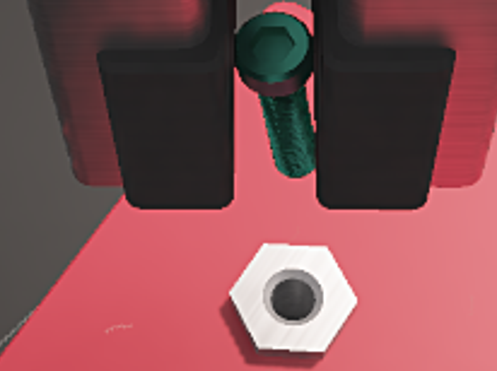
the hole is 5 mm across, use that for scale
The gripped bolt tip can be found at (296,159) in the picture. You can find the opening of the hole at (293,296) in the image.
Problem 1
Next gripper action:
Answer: Swing the gripped bolt's tail end 5° right, pivoting on its leading end. Move the gripped bolt 1.1 mm away from the camera. Then push it straight in.

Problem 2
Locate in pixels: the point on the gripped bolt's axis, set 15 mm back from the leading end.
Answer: (280,81)

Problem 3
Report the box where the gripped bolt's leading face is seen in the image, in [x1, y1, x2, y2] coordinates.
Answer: [273, 138, 318, 179]

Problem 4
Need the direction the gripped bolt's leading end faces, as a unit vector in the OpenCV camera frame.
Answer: [0.19, 0.47, 0.86]

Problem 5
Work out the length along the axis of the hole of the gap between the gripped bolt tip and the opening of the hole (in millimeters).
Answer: 36.8

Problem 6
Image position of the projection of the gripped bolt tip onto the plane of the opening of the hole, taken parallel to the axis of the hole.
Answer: (293,306)

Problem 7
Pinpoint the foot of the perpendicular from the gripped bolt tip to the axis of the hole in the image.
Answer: (296,148)
